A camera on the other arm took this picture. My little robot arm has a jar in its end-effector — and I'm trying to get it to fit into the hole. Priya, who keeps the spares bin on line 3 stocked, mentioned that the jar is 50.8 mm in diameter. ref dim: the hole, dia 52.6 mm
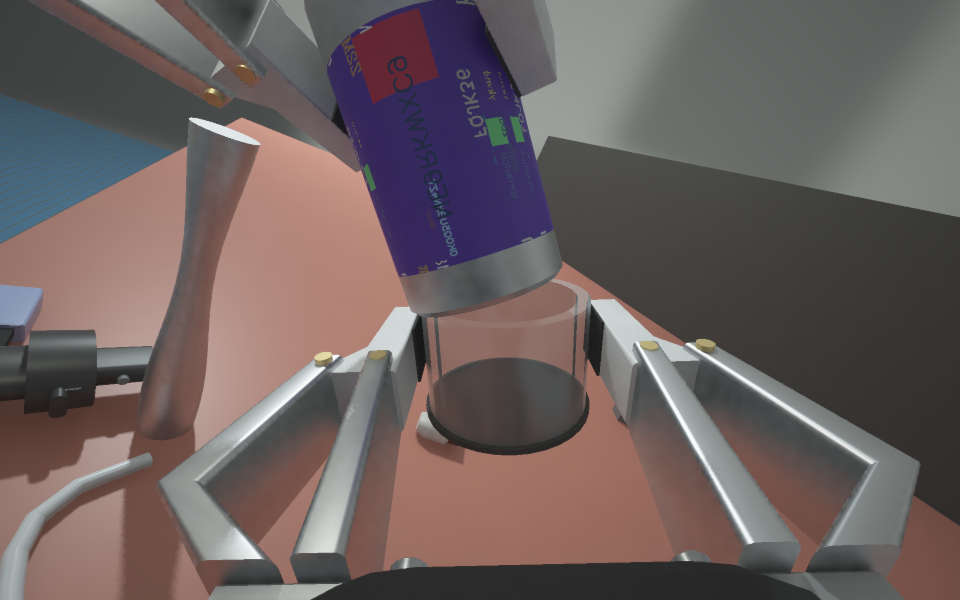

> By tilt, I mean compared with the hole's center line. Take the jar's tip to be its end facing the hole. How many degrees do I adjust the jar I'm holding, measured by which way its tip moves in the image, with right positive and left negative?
-15°
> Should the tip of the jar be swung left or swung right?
It should be swung left.
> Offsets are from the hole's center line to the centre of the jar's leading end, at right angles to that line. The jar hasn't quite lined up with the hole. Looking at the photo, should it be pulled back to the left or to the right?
It should be pulled back to the right.
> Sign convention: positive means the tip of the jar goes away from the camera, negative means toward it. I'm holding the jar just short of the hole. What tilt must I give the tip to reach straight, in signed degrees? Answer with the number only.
5
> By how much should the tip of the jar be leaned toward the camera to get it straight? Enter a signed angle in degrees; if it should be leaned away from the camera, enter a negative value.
-5°
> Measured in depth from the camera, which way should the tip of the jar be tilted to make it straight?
Away from the camera
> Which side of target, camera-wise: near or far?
Near.
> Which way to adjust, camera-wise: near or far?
Far.
